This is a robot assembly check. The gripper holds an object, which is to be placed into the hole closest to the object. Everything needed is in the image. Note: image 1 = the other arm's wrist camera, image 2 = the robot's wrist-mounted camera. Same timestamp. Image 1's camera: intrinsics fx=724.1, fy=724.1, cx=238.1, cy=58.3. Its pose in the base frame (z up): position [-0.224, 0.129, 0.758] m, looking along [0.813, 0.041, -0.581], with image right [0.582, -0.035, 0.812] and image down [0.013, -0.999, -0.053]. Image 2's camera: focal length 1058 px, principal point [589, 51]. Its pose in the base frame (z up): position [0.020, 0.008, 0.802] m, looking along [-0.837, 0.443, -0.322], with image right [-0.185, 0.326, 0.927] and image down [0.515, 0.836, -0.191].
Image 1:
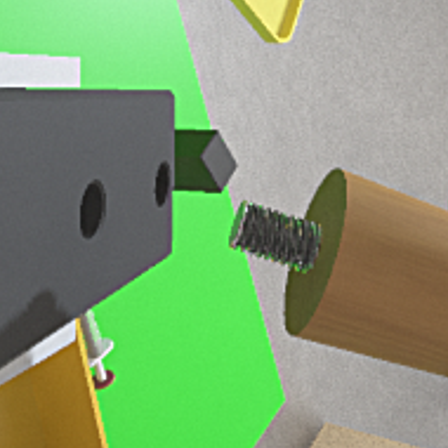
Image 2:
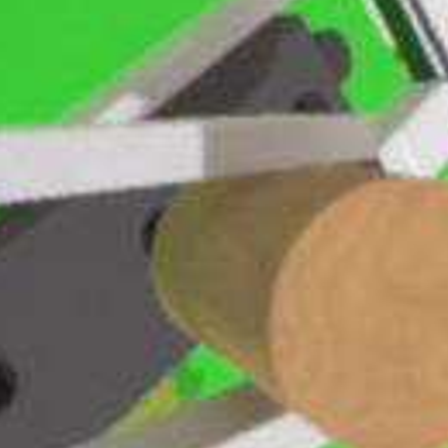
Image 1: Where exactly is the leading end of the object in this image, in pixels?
[236, 223]
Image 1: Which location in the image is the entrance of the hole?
[93, 211]
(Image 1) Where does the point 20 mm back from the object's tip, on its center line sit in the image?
[333, 255]
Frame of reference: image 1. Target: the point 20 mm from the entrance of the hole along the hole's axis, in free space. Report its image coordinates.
[189, 217]
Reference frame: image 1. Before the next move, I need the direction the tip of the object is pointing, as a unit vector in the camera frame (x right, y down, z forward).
[-0.94, -0.33, -0.08]
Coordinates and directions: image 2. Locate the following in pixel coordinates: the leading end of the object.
[243, 248]
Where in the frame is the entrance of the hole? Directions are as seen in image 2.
[170, 233]
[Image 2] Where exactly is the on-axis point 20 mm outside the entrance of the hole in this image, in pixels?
[226, 242]
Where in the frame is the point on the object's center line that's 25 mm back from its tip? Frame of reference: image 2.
[263, 256]
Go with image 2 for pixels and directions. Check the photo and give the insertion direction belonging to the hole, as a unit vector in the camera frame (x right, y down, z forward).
[-0.77, 0.03, 0.63]
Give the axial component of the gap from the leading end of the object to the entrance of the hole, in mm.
28.7
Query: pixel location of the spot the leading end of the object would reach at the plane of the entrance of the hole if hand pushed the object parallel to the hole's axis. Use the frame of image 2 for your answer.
[161, 235]
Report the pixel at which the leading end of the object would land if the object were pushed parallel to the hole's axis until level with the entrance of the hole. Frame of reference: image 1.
[96, 214]
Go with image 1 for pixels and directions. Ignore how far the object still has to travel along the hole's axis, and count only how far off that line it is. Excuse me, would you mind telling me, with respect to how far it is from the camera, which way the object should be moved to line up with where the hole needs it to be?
Nearer the camera
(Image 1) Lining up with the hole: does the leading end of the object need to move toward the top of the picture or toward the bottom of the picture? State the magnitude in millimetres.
0.7 mm up
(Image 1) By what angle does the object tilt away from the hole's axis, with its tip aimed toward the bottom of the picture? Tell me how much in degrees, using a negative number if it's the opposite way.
-14
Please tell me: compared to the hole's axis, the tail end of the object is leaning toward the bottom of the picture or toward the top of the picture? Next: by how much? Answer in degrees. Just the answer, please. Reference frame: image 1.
14° down
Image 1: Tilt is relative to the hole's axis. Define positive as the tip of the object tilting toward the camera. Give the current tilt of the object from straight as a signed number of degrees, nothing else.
22
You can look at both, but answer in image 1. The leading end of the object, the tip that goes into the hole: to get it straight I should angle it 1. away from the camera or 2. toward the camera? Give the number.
1
